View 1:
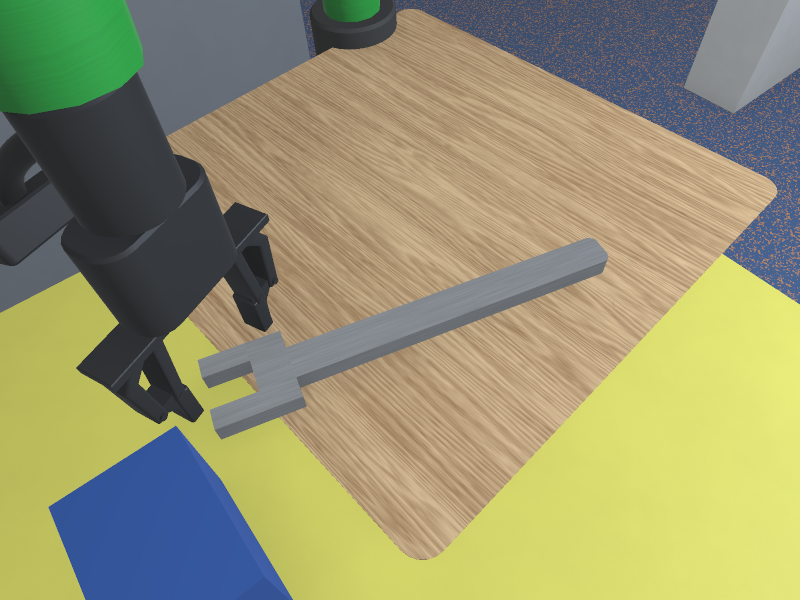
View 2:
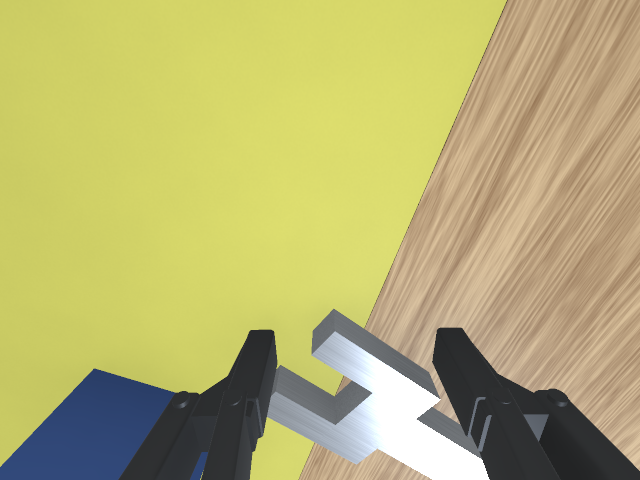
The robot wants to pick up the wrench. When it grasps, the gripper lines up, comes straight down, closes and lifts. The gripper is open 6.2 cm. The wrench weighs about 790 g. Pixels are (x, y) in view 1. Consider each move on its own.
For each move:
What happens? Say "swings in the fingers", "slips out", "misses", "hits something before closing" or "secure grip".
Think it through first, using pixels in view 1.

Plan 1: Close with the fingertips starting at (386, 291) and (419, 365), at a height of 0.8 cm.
Way in: clear.
The fingers overlap it by 0.6 cm from their tips.
Width at the pads: 2.3 cm
Once gripped, the pads press on it head-on.
Weight: about 790 g
Center of mass: (400, 327), 0.1 cm horizontally from the middle of where it's gripped
The pads can hold that.
Answer: secure grip

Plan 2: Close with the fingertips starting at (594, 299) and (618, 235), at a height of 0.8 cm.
Way in: clear.
The fingers overlap it by 0.5 cm from their tips.
They meet a corner or a slope.
That's too steep for friction to hold.
Answer: slips out
